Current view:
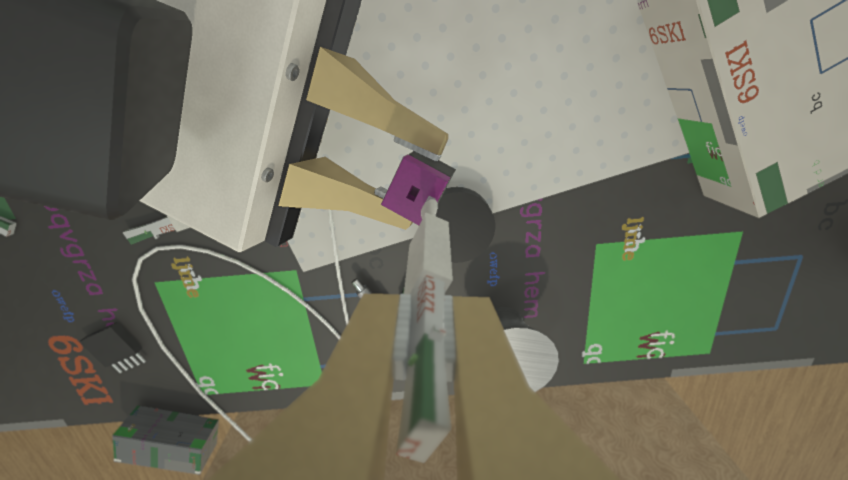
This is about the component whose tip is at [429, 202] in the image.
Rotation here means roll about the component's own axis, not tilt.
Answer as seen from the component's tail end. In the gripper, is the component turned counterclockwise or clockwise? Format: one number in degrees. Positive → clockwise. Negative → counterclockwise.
+23
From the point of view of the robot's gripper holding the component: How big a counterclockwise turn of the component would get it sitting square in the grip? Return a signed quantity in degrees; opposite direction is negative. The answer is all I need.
+23
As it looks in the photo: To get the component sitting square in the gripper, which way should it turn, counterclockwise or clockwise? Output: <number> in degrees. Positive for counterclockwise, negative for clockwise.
+23
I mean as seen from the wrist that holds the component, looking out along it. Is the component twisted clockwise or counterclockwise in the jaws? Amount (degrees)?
Clockwise, 23 deg
